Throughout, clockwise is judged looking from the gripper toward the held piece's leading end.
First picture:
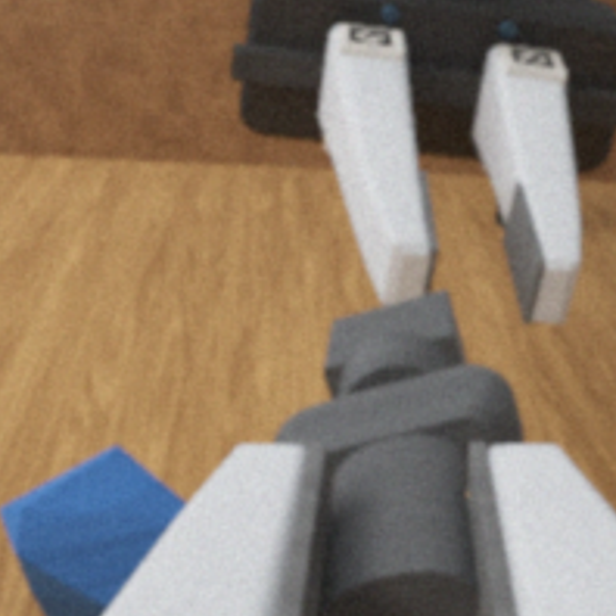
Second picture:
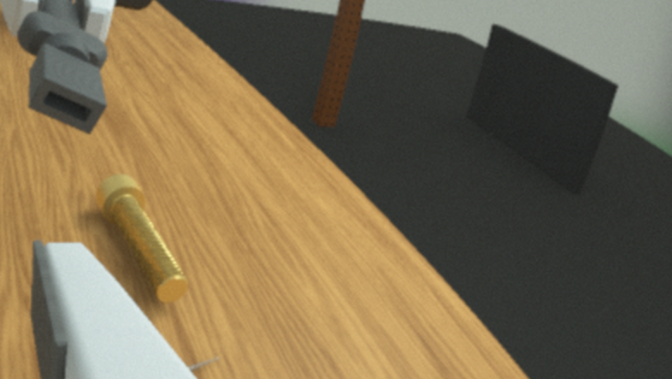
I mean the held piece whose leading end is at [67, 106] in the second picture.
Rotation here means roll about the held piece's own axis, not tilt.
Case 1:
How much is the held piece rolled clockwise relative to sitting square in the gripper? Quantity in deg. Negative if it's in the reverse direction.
-16
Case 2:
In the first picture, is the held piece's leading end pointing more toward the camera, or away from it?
Away
